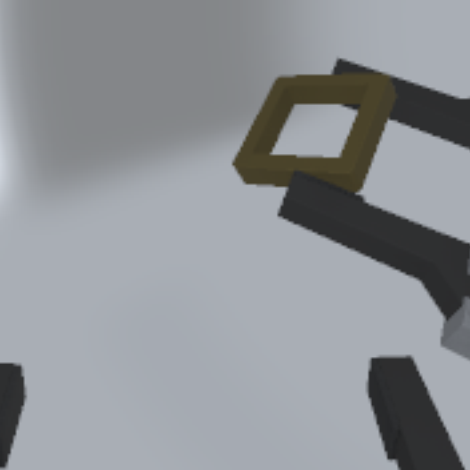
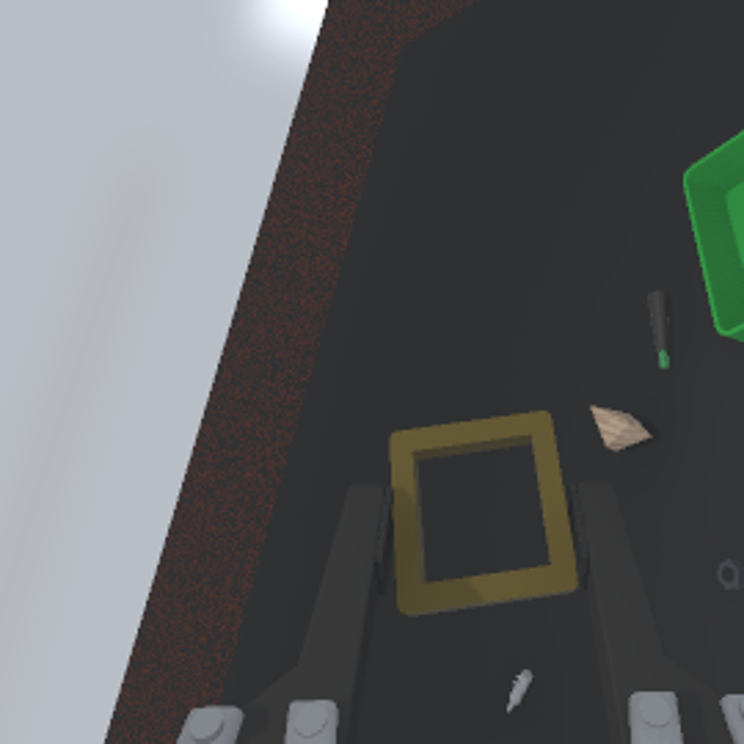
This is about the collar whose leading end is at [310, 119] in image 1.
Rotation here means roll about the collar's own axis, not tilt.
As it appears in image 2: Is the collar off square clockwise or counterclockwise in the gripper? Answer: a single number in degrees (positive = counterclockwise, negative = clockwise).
6
